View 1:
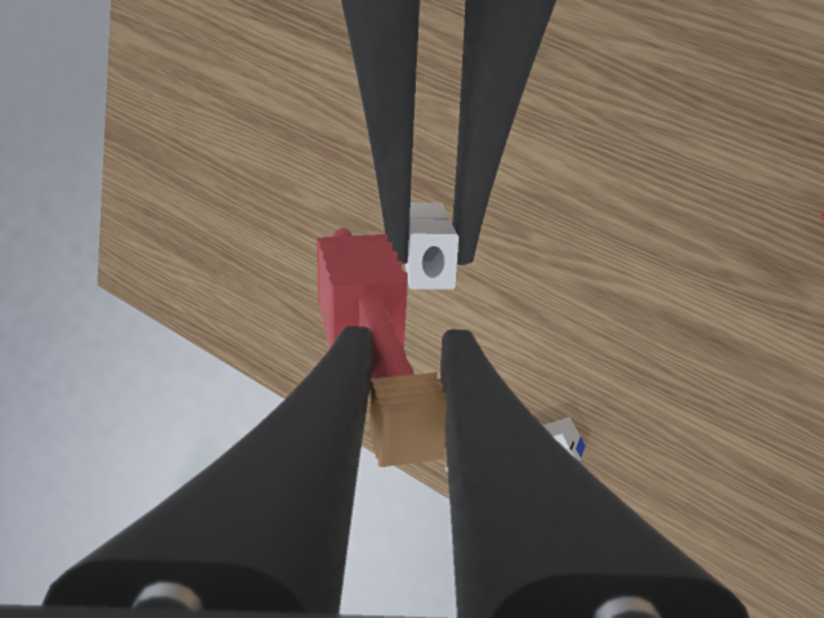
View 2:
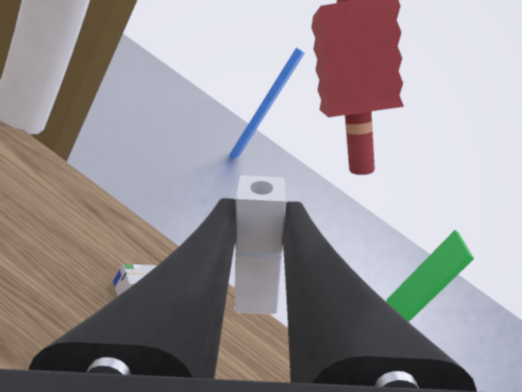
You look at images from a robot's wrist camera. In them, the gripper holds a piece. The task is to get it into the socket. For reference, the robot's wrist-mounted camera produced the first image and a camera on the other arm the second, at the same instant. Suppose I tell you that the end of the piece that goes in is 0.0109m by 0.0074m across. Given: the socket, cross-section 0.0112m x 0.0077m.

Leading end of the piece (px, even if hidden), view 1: [342, 243]
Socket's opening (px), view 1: [433, 262]
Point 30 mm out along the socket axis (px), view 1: [443, 295]
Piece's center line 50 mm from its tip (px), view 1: [374, 330]
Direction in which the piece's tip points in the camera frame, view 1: [-0.25, -0.50, 0.83]
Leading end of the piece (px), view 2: [361, 170]
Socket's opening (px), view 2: [261, 187]
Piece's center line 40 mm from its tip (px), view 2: [351, 25]
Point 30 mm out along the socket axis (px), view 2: [266, 95]
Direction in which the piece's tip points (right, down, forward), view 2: [0.14, 0.94, 0.30]
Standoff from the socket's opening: 11.1 mm
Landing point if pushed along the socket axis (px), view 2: [356, 204]
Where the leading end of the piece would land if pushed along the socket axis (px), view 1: [343, 233]
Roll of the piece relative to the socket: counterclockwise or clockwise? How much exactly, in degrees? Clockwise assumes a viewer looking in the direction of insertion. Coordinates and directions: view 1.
0°
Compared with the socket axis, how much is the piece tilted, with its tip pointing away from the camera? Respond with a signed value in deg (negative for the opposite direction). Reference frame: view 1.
-9
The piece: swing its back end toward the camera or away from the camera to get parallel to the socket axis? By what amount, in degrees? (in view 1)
Toward, 9°
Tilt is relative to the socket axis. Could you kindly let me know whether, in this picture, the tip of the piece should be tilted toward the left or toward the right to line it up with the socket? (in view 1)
The tip should be tilted toward the right.
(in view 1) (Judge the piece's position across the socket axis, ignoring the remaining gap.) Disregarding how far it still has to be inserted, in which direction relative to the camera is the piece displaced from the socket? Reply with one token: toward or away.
toward
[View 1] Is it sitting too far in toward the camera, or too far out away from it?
Too far in toward the camera
